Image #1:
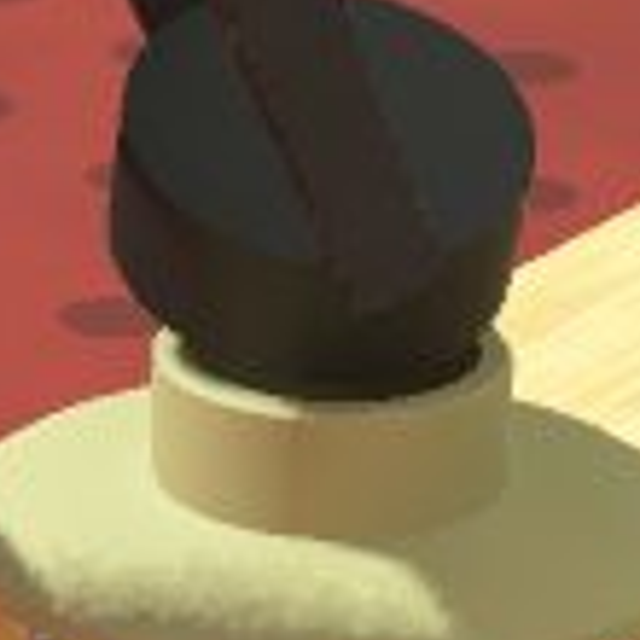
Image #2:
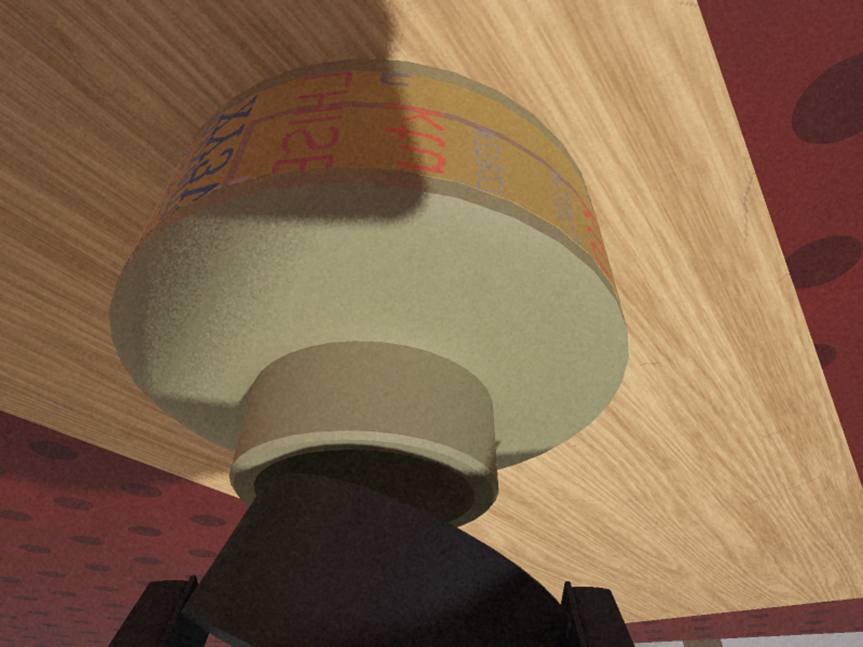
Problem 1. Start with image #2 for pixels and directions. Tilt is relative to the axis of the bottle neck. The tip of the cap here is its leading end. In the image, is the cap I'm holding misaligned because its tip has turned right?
Yes
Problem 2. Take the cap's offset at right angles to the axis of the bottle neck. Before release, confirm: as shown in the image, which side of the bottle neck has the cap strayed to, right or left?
Right
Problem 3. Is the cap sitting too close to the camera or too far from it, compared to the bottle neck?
Too close
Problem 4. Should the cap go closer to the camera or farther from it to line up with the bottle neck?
Farther
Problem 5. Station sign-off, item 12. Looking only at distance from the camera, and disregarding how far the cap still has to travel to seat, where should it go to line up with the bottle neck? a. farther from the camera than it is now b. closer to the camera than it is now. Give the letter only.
a
